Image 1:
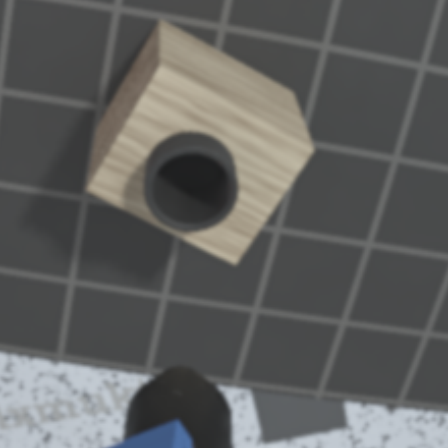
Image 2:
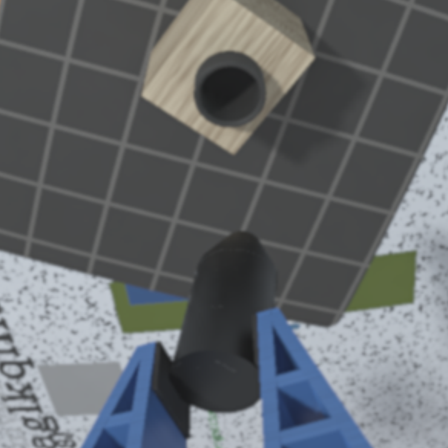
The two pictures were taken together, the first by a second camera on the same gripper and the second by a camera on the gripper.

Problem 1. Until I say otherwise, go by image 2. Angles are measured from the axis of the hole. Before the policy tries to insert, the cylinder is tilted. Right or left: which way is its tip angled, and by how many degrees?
Right, 8 degrees
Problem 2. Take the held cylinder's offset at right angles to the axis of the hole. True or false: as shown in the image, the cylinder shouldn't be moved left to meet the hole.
False
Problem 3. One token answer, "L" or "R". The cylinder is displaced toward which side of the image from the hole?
R
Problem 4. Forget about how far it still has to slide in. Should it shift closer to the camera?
Yes
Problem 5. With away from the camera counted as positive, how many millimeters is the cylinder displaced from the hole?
5 mm
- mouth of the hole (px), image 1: (191, 191)
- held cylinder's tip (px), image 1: (180, 387)
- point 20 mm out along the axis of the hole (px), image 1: (193, 224)
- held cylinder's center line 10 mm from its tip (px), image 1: (179, 413)
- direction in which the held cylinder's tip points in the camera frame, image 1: [0.04, -0.30, 0.95]
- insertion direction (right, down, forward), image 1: [0.00, -0.43, 0.90]
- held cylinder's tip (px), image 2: (242, 246)
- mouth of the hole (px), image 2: (230, 95)
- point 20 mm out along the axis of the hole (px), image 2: (231, 119)
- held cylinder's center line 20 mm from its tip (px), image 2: (233, 296)
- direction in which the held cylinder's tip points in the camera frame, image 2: [0.15, -0.44, 0.88]
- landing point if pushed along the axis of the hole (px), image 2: (233, 107)
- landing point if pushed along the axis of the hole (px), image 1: (175, 197)
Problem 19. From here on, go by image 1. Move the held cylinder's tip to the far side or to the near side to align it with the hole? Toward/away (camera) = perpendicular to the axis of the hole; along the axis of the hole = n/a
near side
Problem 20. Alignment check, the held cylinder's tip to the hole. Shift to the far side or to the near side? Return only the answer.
near side
